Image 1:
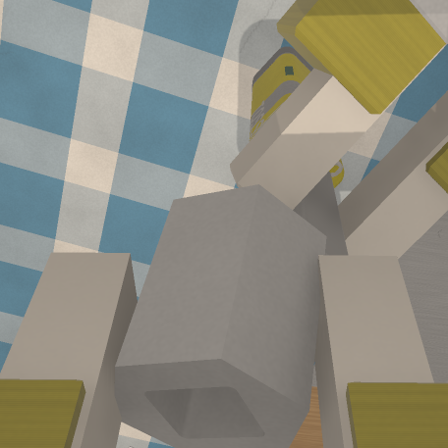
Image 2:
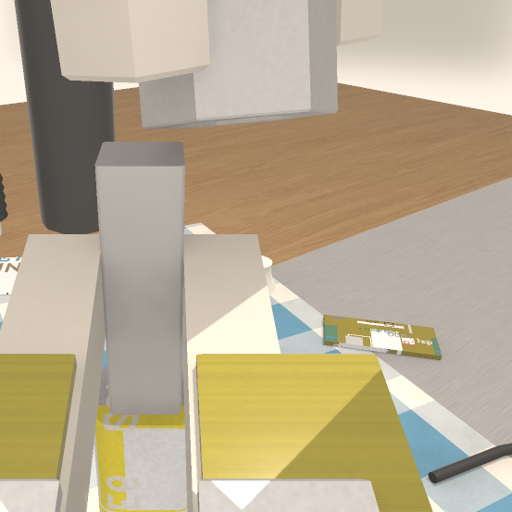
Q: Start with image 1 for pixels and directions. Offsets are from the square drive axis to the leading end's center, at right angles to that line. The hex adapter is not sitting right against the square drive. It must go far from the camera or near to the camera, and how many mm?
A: Far from the camera, by 9.8 mm.

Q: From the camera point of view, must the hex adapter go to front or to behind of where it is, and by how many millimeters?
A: To behind, 9.8 mm

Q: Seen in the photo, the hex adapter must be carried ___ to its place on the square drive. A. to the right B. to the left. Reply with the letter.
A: A

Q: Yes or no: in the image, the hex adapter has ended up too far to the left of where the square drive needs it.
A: Yes

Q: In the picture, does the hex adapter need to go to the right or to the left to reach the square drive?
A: It needs to go to the right.

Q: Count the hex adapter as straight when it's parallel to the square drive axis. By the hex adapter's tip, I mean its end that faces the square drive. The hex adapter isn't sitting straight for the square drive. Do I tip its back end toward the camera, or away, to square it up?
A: Toward

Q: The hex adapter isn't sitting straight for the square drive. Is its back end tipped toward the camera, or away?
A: Away

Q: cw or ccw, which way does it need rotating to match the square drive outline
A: ccw

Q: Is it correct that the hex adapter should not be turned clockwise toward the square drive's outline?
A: Yes

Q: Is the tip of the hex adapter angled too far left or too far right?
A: Too far right

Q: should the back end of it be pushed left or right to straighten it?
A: right
